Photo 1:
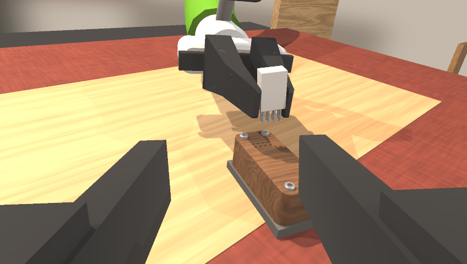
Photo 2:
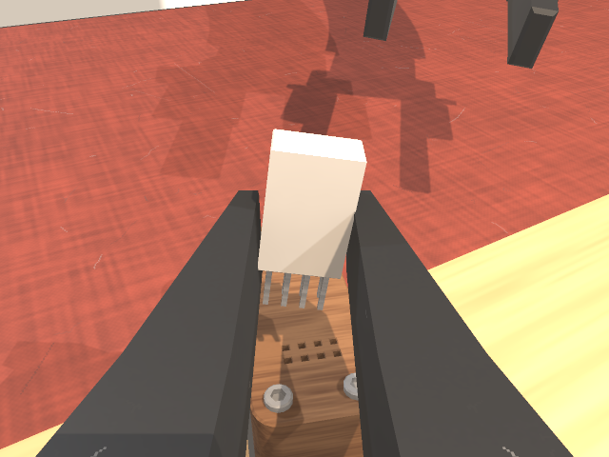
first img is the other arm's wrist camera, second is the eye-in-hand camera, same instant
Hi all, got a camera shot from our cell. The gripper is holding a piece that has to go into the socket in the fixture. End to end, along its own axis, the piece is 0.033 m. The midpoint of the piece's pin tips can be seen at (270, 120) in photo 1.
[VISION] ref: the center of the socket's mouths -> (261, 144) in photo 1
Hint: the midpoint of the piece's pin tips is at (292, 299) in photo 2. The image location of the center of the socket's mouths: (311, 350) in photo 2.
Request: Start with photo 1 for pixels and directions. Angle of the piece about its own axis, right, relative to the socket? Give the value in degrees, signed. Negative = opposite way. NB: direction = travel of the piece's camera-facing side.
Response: -10
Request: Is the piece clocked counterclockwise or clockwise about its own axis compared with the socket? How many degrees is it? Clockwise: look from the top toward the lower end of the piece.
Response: 10° clockwise
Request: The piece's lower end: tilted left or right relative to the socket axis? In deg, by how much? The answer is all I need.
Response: 6° right
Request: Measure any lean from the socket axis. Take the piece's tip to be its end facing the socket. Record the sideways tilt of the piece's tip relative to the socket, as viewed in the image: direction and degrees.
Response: Right, 6°
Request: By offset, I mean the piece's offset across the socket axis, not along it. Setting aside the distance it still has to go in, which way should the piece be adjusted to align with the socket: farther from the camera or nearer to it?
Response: Nearer
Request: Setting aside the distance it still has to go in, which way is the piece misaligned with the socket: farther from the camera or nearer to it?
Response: Farther
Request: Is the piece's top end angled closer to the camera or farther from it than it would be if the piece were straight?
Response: It's angled closer to the camera.
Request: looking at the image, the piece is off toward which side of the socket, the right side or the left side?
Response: the right side
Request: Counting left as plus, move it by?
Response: 3.0 mm
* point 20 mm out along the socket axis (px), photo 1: (266, 115)
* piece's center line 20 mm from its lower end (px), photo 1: (271, 90)
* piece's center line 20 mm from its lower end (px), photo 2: (307, 212)
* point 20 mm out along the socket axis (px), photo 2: (311, 278)
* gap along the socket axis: 15.6 mm
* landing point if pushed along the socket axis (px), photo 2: (293, 353)
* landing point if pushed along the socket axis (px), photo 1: (266, 143)
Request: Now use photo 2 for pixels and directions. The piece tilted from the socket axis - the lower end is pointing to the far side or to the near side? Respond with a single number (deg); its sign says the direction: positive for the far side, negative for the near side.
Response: -2
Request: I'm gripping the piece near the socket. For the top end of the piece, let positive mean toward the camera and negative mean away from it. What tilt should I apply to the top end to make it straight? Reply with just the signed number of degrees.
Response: 2
